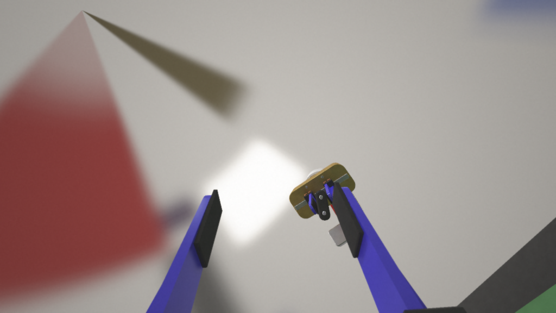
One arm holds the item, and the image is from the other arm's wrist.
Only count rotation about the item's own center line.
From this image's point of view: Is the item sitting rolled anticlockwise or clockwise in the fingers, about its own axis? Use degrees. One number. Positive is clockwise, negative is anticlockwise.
22
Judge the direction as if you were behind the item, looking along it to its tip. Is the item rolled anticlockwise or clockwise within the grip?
Anticlockwise
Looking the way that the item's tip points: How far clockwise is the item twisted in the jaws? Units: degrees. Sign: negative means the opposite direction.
-22
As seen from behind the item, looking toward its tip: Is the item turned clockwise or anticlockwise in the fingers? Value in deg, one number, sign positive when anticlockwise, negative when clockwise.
22
